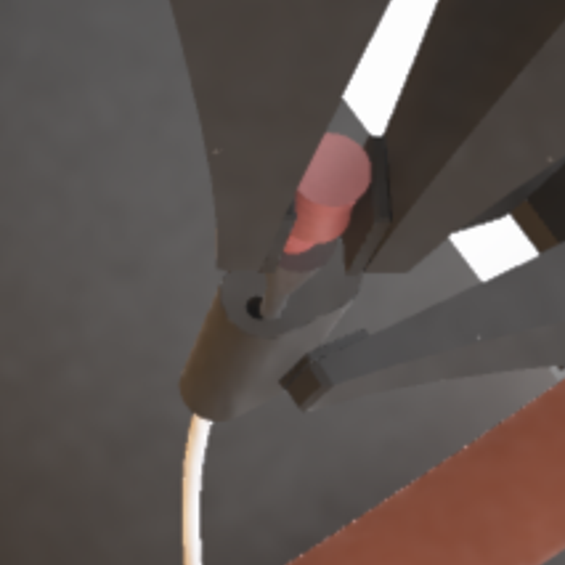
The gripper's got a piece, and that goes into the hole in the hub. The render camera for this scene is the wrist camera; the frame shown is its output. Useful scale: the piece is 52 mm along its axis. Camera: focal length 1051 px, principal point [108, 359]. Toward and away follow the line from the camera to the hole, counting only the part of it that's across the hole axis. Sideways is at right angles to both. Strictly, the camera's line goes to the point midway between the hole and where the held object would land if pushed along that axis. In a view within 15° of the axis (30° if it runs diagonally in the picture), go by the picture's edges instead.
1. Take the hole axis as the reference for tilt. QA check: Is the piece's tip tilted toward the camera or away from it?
The tip is tilted 7° away from the camera.
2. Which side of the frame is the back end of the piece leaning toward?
Left
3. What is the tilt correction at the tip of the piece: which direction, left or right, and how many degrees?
Left, 2°
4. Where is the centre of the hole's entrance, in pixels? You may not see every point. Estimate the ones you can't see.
[258, 307]
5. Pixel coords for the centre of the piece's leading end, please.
[270, 309]
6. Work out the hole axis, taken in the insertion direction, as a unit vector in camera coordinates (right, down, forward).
[-0.09, 0.37, 0.93]
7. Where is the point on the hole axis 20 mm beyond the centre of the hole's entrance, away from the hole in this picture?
[287, 253]
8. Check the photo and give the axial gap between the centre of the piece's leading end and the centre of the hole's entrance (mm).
0.3 mm
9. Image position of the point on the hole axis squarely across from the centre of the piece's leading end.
[258, 307]
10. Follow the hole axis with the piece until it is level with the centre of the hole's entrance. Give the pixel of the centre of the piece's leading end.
[270, 310]
